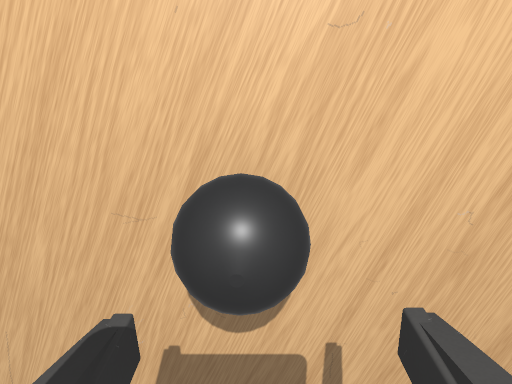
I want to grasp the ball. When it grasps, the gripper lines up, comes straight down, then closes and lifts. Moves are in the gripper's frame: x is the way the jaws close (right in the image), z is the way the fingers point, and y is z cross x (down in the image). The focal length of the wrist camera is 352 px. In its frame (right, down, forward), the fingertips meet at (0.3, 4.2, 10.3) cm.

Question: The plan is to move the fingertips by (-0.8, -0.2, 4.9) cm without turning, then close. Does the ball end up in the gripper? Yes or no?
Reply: Yes

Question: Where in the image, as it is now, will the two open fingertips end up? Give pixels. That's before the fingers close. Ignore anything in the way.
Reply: (156, 252) and (337, 248)

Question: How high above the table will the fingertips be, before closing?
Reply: 3.5 cm
